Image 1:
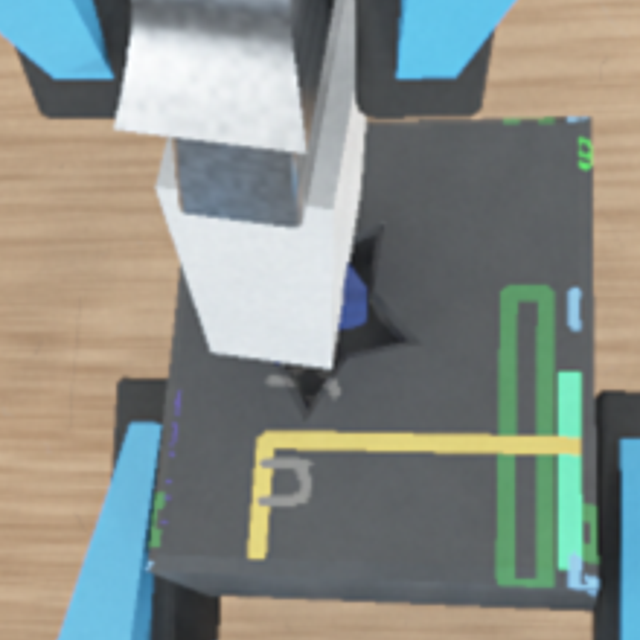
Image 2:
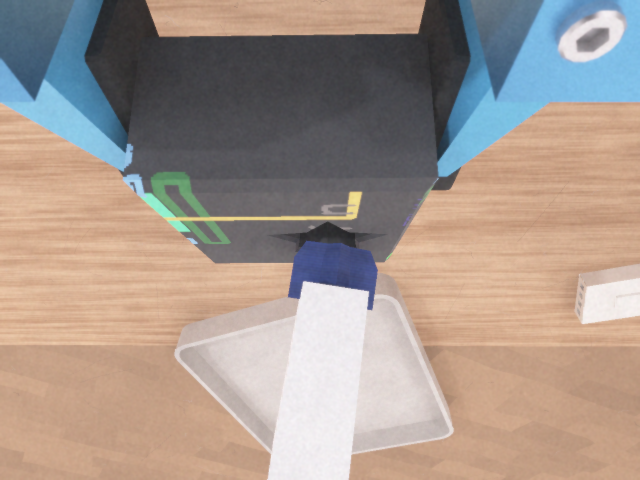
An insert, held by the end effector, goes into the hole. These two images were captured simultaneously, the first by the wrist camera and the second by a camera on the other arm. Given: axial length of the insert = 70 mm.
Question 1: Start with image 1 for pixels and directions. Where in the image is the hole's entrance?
[312, 308]
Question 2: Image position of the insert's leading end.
[291, 303]
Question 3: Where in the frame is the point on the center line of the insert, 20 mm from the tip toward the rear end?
[282, 204]
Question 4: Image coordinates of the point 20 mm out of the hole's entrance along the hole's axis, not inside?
[269, 236]
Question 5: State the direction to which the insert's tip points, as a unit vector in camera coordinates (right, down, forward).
[0.00, 0.46, 0.89]
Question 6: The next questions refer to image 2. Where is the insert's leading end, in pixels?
[337, 247]
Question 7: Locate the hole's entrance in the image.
[327, 240]
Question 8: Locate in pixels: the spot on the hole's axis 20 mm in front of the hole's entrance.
[328, 347]
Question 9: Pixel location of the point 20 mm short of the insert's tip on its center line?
[321, 353]
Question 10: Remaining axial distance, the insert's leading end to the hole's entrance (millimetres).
1.4 mm
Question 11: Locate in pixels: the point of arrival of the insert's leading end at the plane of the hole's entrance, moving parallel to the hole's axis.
[337, 240]
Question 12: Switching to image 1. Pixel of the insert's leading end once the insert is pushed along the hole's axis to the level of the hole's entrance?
[294, 307]
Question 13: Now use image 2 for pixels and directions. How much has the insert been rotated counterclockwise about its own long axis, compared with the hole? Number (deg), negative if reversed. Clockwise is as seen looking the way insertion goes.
-5
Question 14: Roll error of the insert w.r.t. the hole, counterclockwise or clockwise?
clockwise
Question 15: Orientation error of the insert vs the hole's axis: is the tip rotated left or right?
right
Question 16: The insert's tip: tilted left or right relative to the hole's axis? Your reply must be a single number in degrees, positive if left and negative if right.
-9
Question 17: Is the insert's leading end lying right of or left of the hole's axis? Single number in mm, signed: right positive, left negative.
1.9
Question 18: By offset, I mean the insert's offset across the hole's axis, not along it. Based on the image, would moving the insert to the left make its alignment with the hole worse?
No
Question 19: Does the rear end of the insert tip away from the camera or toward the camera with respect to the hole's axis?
away
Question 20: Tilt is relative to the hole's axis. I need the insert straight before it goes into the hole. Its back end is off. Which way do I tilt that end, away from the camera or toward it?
Toward the camera.
